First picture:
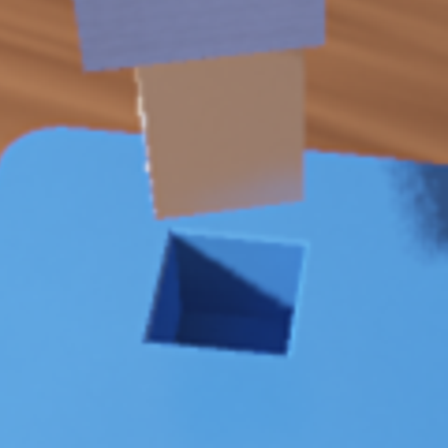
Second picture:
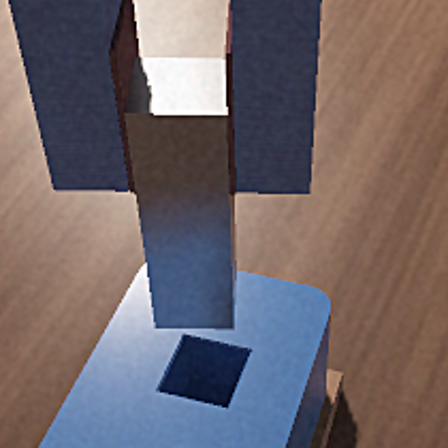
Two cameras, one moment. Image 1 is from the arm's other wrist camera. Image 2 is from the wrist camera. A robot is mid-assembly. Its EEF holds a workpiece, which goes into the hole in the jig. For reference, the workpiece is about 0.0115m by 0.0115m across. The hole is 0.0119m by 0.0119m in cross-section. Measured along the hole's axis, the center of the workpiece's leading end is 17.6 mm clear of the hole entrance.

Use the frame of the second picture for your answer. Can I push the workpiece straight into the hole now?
No. Twist the workpiece 16.7 degrees clockwise, as seen from its back end. Then slide it straight in.
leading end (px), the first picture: (220, 156)
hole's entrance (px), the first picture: (228, 290)
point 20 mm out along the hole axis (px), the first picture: (219, 136)
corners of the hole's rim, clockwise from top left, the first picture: (173, 230), (305, 243), (287, 353), (147, 339)
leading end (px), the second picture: (197, 299)
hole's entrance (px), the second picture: (205, 370)
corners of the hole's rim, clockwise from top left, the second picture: (184, 335), (250, 350), (227, 407), (158, 390)
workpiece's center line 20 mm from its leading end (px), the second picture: (188, 199)
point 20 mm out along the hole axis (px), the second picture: (195, 289)
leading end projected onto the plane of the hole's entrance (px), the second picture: (205, 370)
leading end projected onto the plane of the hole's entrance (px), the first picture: (228, 289)
